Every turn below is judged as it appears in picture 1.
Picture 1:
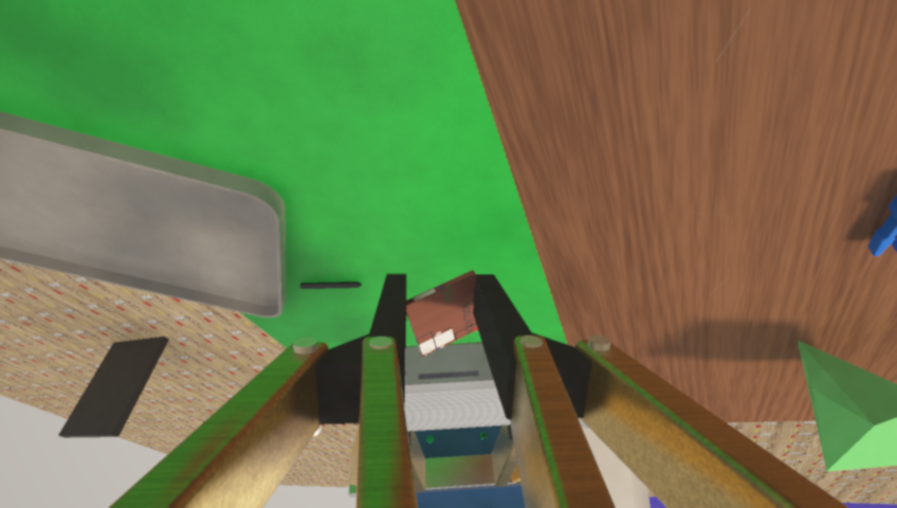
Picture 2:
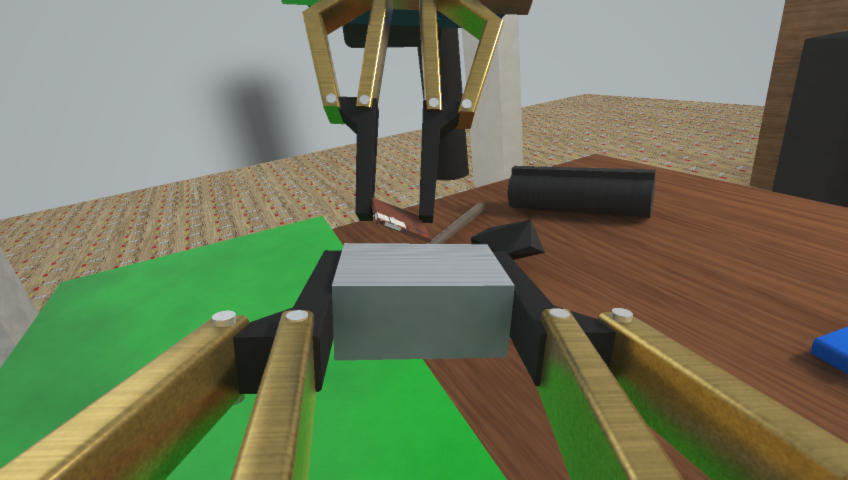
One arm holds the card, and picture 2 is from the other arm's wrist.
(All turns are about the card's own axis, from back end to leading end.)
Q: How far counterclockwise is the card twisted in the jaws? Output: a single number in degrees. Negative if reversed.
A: 23
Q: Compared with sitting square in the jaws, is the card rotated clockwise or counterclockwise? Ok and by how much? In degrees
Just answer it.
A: counterclockwise, 23°
